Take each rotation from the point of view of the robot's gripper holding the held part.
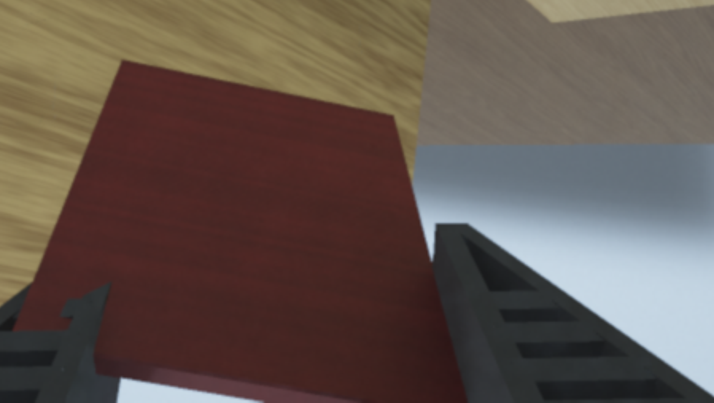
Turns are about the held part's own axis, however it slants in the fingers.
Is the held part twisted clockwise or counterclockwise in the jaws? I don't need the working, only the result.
Clockwise
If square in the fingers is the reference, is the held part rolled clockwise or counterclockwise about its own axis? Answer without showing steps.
Clockwise
